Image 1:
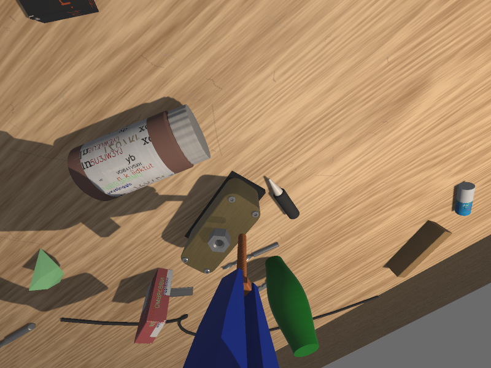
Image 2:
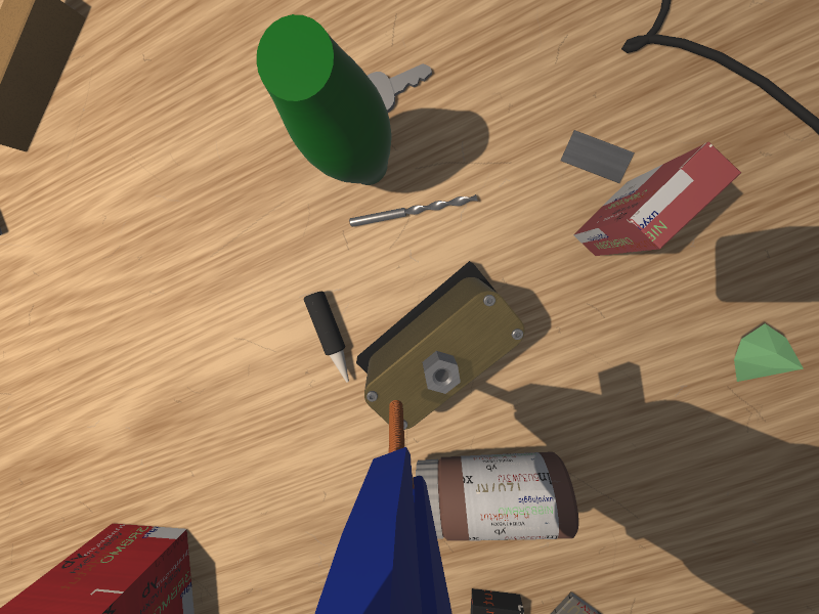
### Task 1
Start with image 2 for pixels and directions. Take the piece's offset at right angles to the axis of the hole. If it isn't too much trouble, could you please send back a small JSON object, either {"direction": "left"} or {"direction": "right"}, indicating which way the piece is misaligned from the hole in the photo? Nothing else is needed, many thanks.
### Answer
{"direction": "left"}

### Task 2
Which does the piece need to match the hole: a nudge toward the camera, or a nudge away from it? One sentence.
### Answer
It needs a nudge toward the camera.

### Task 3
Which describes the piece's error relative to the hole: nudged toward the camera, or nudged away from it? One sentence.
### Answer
It's nudged away from the camera.
